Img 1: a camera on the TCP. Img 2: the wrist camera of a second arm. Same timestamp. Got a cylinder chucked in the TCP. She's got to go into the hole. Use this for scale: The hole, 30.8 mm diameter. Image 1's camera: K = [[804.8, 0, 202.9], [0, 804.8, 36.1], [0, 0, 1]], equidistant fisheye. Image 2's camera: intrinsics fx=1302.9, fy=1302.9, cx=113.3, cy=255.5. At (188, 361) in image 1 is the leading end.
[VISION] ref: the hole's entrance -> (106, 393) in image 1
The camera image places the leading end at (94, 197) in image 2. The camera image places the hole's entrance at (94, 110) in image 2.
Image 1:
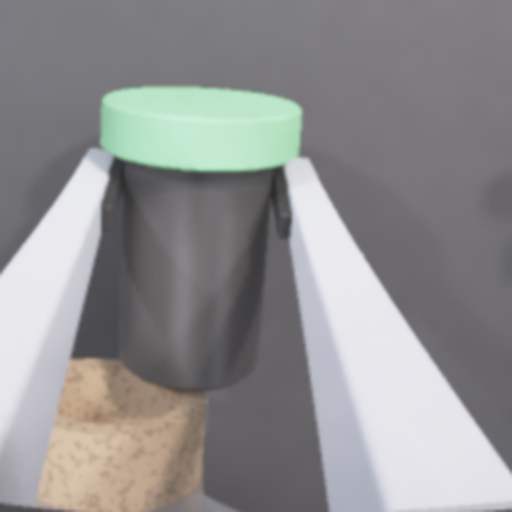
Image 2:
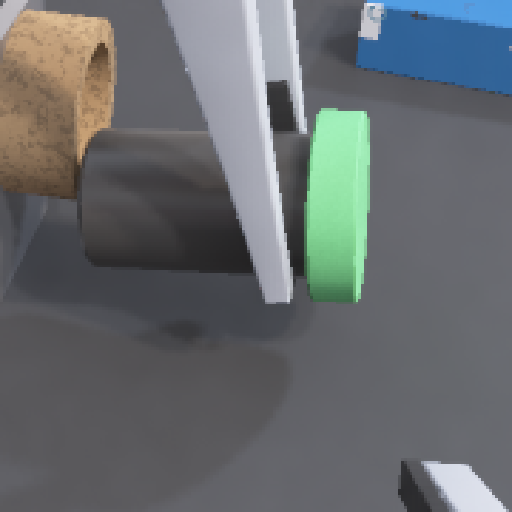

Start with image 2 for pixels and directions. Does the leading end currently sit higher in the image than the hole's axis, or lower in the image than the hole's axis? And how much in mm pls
19.0 mm lower
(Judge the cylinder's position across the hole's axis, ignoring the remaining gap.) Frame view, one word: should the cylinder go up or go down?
up
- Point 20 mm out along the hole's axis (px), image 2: (182, 121)
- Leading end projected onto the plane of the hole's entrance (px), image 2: (77, 195)
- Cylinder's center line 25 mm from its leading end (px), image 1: (193, 255)
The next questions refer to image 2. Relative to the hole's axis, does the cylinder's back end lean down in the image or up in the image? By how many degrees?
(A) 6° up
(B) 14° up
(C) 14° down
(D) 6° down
A
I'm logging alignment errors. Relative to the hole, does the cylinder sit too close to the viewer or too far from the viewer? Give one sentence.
It sits too close to the viewer.
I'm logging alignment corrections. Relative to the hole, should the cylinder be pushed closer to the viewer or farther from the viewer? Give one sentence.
It should be pushed farther from the viewer.
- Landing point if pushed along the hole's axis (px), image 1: (187, 377)
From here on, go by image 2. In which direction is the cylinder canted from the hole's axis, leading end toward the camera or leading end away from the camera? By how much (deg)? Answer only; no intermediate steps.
4° away
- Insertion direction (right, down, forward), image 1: [-0.05, 1.00, -0.05]
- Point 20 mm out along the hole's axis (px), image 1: (108, 302)
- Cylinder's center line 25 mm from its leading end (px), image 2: (207, 201)
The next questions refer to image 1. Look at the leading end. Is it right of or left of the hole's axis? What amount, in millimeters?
16.9 mm right
